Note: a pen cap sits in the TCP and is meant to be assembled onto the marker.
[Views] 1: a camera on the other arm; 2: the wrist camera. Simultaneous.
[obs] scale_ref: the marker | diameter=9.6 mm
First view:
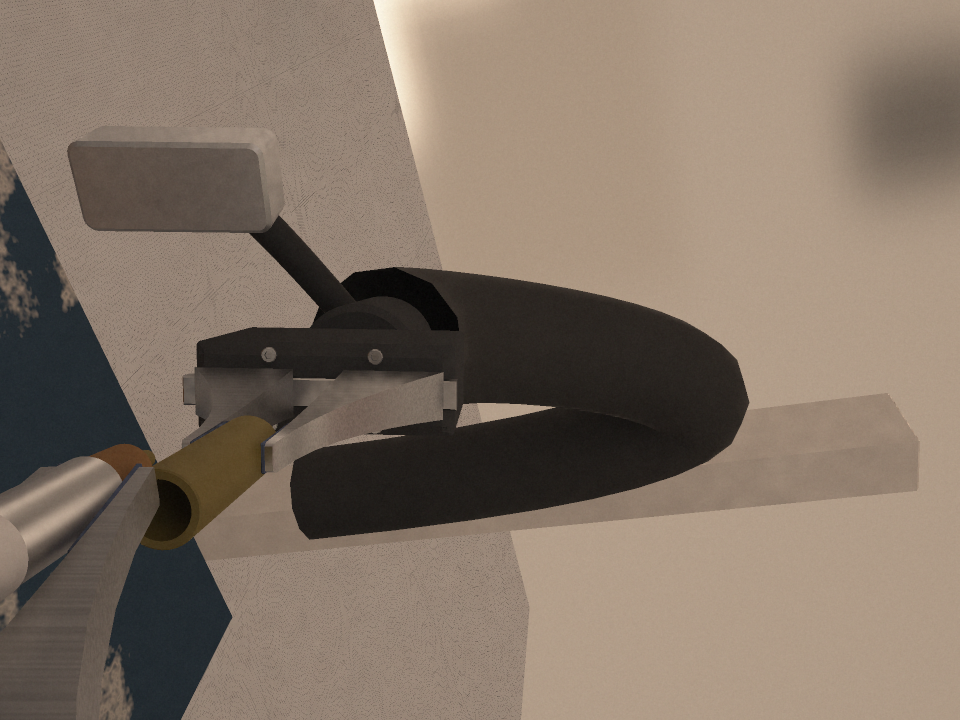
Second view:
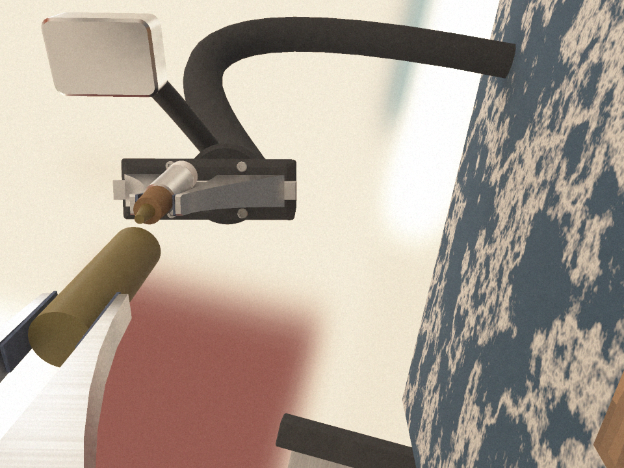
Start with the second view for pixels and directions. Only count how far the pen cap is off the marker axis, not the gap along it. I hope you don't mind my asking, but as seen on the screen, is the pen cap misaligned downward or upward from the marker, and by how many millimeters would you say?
Downward, 9.2 mm
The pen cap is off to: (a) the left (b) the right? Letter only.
a
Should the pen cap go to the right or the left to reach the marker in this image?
The right
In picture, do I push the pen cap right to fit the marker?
Yes
